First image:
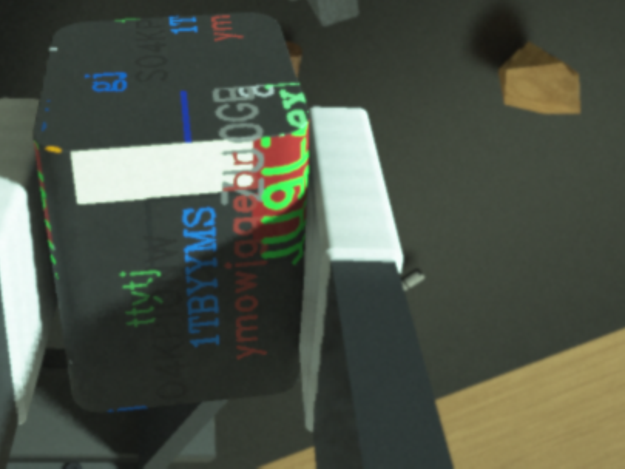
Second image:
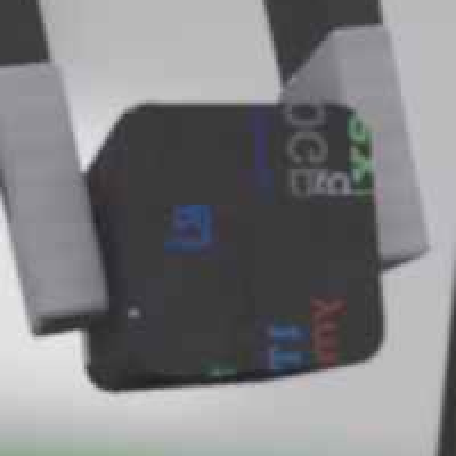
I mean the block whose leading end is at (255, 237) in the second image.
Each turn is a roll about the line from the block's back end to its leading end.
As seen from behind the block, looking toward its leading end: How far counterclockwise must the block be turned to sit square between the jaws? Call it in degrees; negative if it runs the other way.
-6
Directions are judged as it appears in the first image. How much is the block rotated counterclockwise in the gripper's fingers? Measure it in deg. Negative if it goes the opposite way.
+6
